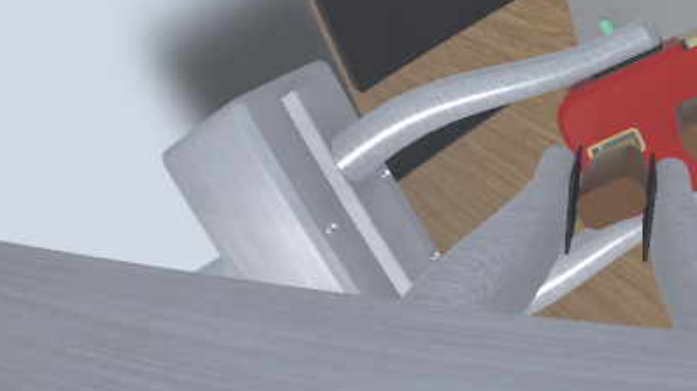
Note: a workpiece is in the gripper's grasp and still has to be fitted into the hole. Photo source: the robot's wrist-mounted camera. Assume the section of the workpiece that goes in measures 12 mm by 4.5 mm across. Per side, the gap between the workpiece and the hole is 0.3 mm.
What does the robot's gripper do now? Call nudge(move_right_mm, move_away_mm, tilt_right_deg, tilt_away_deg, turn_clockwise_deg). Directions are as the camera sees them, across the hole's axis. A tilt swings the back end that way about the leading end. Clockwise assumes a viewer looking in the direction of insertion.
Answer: nudge(-0.1, -0.2, 0, 0, 0)
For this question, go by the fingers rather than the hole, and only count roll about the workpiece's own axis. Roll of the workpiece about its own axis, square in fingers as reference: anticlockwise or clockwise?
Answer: anticlockwise
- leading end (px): (616, 152)
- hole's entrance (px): (616, 148)
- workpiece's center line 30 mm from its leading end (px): (612, 194)
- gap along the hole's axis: 2.8 mm
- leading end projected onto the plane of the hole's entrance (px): (616, 149)
